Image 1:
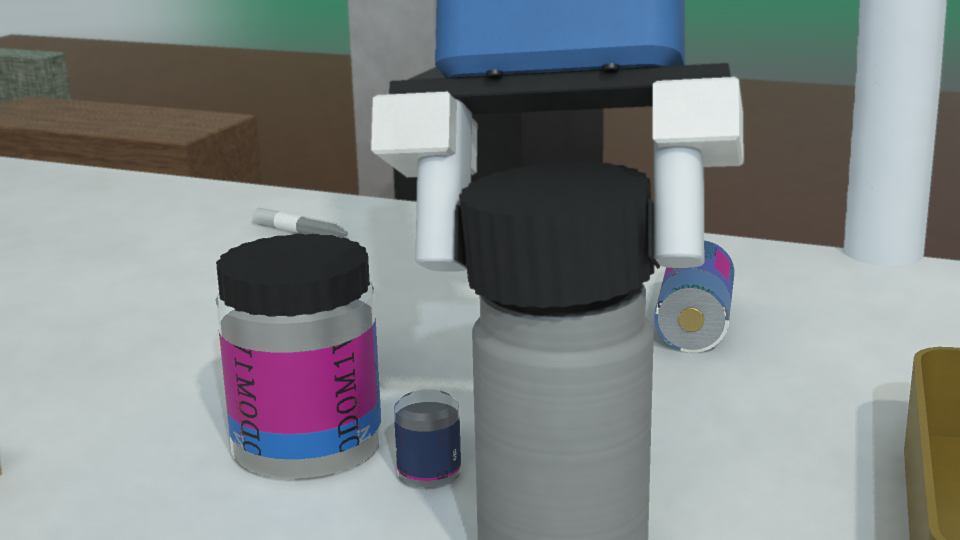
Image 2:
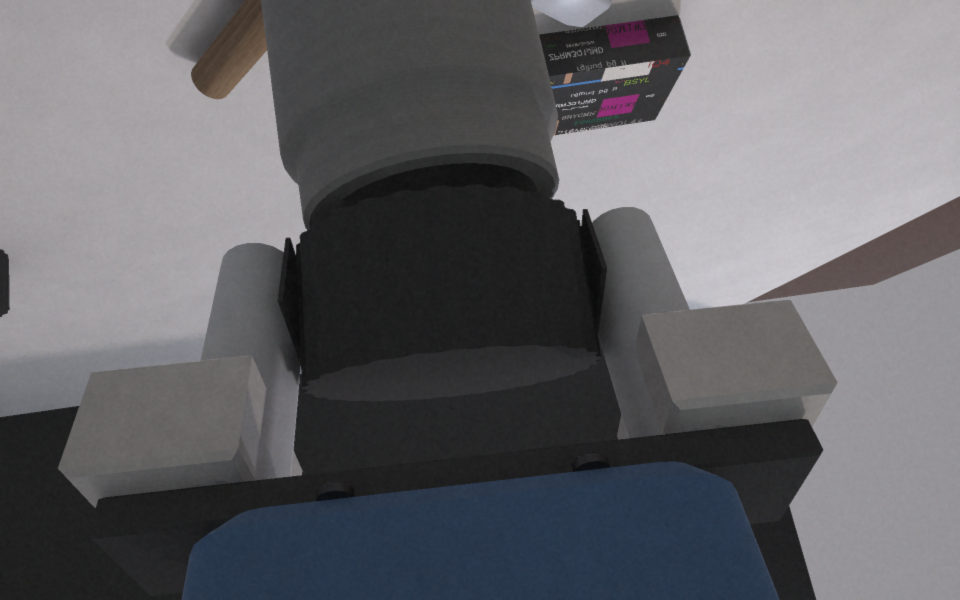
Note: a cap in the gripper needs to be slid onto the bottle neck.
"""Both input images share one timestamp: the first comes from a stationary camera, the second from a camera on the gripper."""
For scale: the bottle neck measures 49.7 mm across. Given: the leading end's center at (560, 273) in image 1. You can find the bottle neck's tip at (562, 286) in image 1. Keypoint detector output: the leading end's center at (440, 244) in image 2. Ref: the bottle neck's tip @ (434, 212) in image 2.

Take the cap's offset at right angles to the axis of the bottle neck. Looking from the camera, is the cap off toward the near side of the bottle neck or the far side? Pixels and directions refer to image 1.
Near side

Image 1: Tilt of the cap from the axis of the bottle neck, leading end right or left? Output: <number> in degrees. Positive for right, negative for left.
4
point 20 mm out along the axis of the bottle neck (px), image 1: (562, 223)
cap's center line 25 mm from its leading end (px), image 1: (554, 191)
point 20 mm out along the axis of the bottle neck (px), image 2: (452, 311)
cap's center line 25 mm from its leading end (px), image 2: (453, 370)
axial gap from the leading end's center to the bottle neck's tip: 5.5 mm
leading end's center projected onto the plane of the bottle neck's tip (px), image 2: (435, 218)
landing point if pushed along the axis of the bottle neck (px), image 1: (560, 290)
